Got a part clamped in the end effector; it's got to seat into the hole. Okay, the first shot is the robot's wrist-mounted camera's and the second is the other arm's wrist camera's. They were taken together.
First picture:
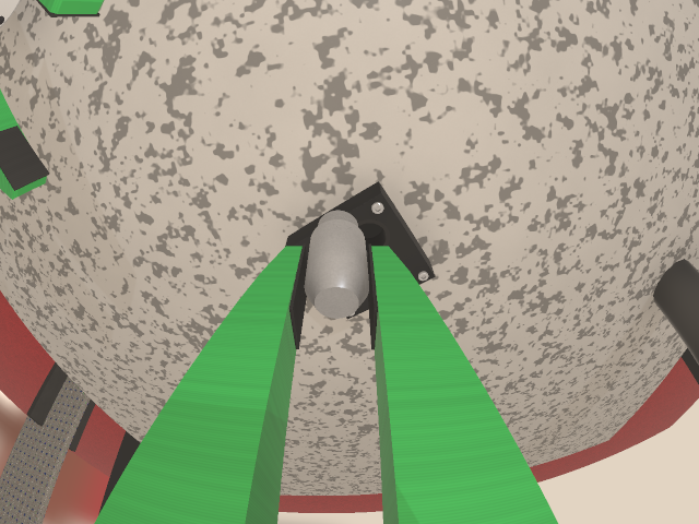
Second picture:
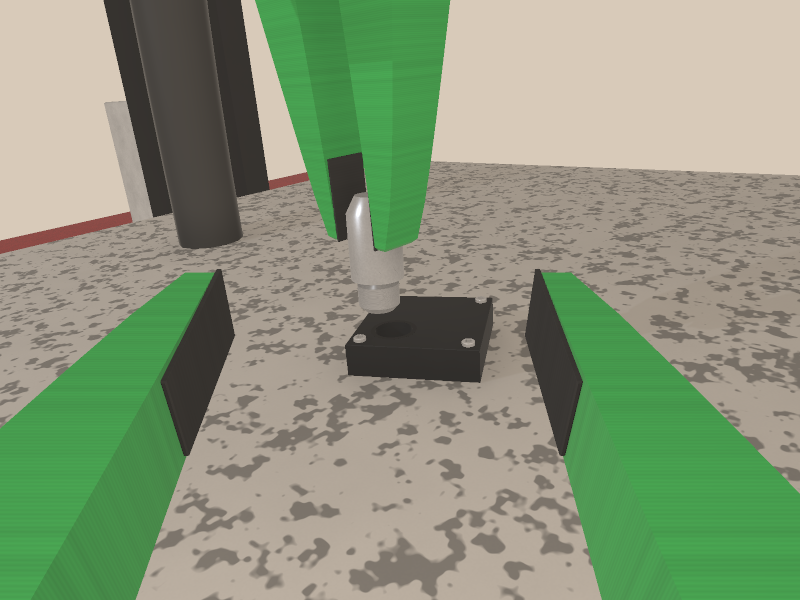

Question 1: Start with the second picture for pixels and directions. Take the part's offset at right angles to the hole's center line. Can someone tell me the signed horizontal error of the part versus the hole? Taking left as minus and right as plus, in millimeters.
-5.4 mm
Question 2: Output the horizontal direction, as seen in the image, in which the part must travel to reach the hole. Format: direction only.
right
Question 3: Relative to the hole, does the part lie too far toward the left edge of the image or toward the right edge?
It lies too far toward the left edge.
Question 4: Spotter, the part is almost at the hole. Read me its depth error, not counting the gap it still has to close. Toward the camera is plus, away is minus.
+24.3 mm
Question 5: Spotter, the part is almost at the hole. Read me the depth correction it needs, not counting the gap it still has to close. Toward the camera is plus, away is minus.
-24.3 mm
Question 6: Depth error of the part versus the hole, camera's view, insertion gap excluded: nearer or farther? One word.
nearer
